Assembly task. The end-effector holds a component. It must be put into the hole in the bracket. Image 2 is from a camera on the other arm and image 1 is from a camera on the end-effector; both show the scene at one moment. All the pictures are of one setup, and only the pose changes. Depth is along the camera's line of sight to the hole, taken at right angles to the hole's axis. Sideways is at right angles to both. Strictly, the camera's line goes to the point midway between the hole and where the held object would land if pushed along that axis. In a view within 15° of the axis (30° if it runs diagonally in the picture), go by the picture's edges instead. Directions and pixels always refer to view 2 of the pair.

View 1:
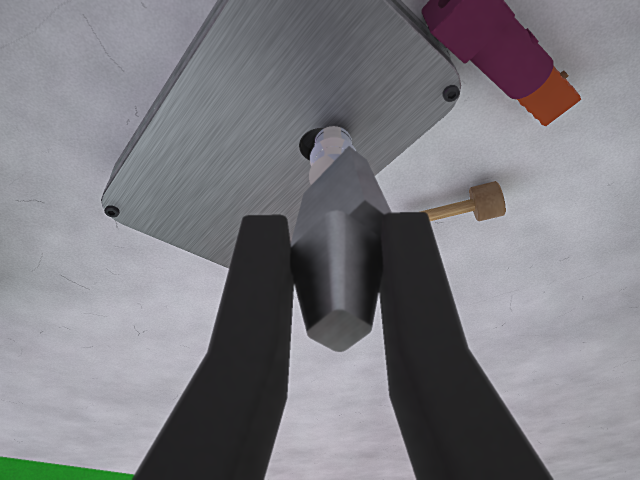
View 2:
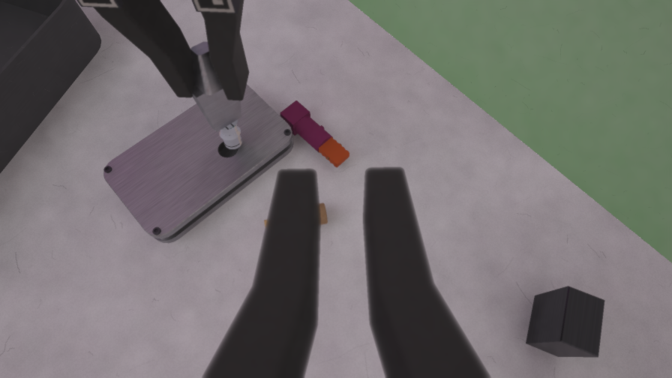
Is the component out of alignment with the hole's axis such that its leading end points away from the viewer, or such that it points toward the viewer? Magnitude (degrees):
10.2 degrees toward
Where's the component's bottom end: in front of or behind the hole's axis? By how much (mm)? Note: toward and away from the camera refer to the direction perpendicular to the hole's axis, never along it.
0.7 mm behind
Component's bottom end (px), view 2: [233, 143]

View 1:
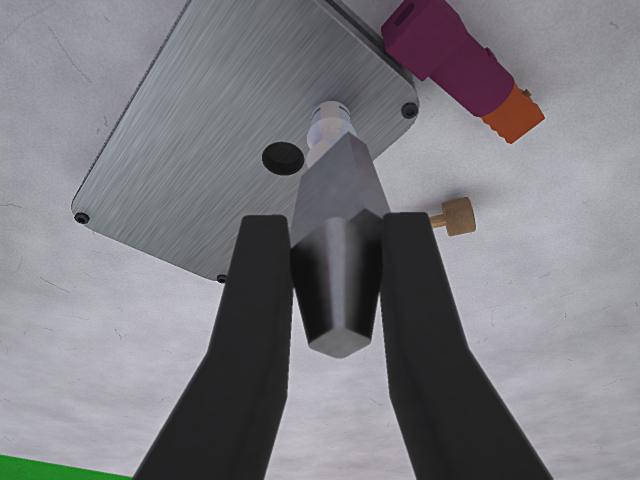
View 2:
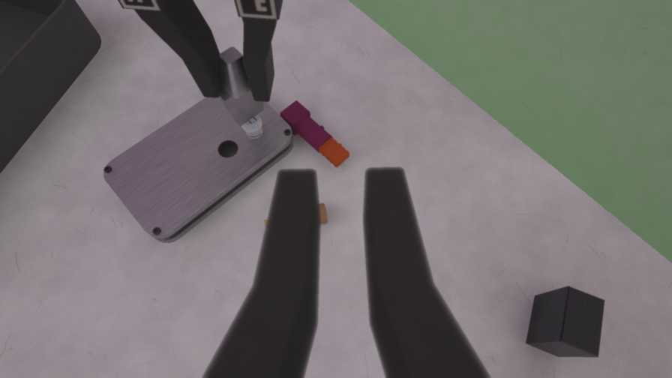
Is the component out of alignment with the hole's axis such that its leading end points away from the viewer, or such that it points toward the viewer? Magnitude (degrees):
0.0 degrees
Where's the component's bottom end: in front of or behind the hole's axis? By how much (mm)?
5.9 mm behind
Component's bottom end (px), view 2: [254, 132]

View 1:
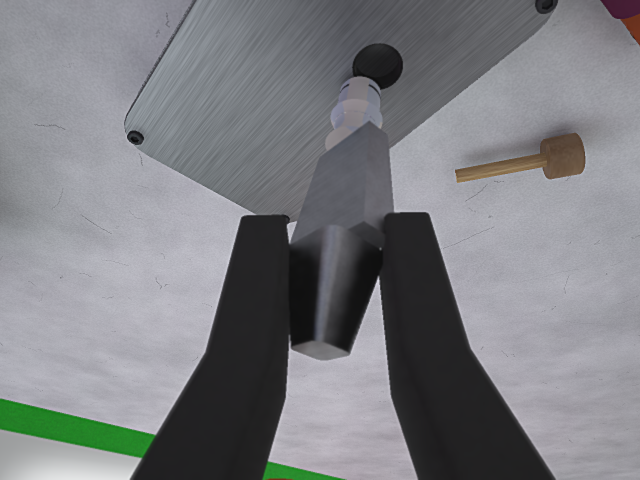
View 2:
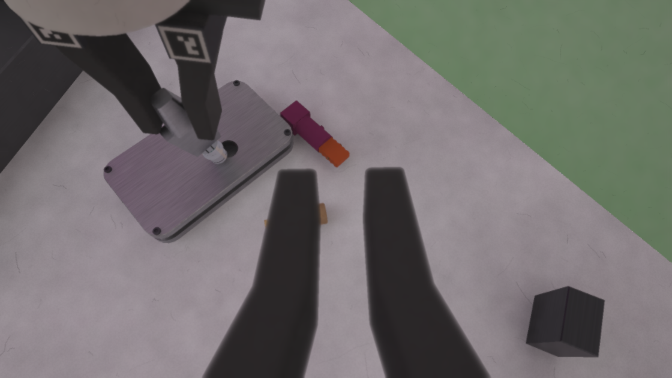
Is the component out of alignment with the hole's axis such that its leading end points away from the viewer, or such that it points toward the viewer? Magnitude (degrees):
2.2 degrees away
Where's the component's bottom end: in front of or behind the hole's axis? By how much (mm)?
3.3 mm in front
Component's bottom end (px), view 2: [219, 156]

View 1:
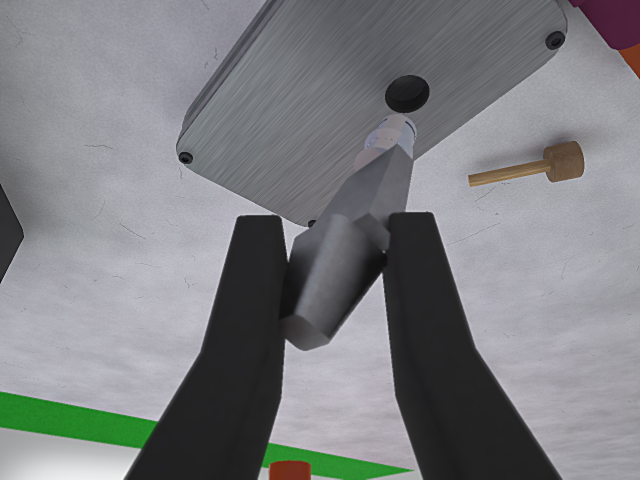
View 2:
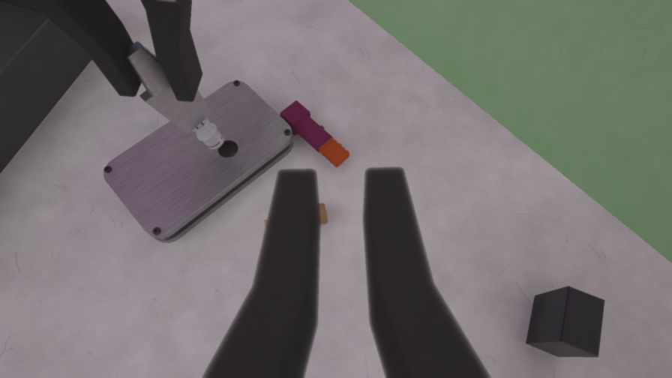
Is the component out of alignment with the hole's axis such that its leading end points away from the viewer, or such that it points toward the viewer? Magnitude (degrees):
18.2 degrees toward
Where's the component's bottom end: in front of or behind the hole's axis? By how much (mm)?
0.6 mm in front
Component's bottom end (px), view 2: [216, 142]

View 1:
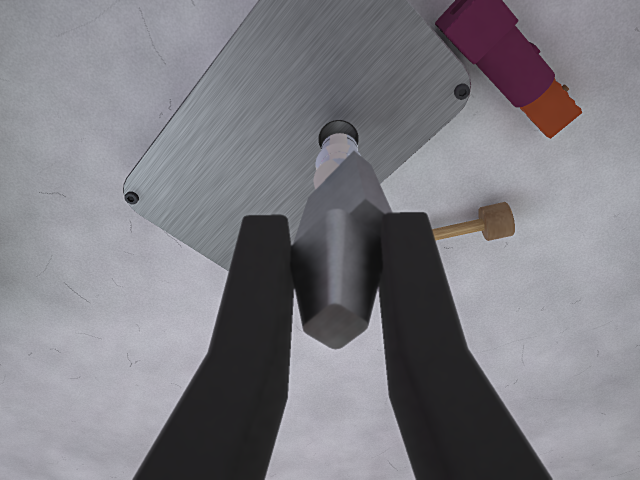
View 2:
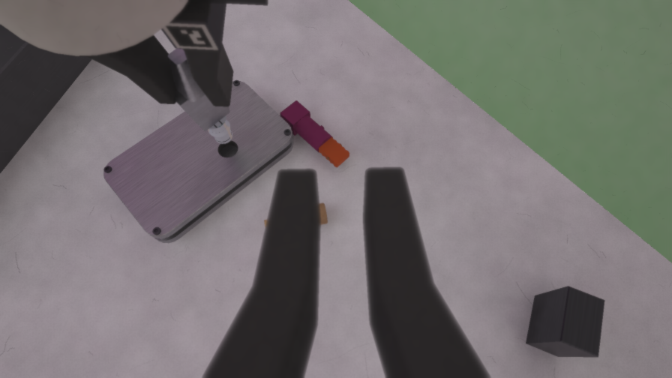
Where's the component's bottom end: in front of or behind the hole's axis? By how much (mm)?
1.7 mm behind
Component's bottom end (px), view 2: [223, 136]
